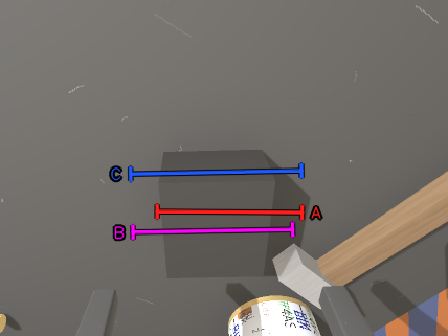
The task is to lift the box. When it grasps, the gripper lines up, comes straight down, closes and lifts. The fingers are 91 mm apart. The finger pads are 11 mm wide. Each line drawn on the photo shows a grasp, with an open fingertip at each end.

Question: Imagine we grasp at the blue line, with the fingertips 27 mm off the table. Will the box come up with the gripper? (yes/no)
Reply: yes
